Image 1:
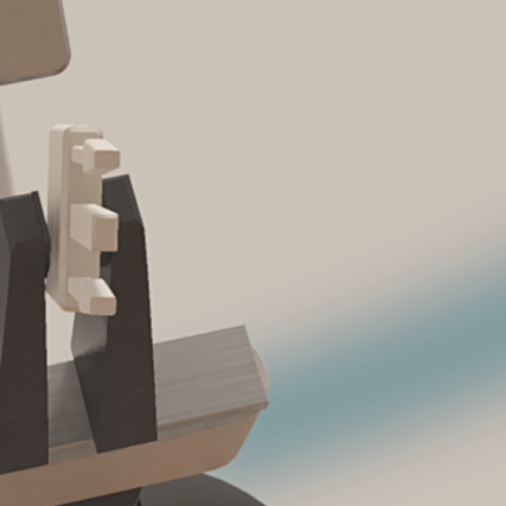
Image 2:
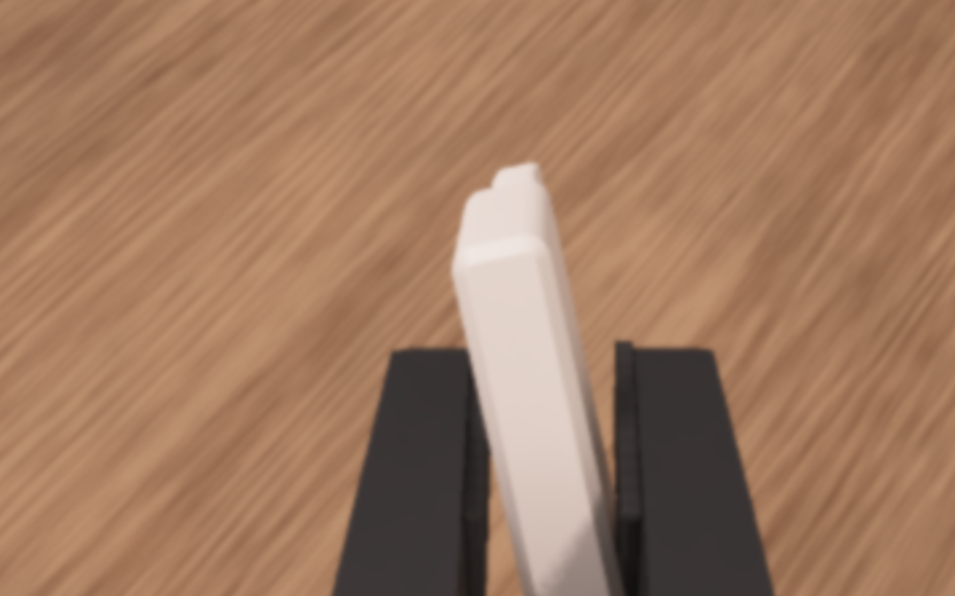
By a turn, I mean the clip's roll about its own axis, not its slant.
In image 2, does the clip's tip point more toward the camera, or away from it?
away
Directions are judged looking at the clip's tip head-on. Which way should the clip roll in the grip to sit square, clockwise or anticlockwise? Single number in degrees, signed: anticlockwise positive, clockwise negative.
+12.0
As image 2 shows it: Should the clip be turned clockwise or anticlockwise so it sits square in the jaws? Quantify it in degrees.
clockwise, 12.0 degrees
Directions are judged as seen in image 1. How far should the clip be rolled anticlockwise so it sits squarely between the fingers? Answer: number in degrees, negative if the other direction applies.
+12.0
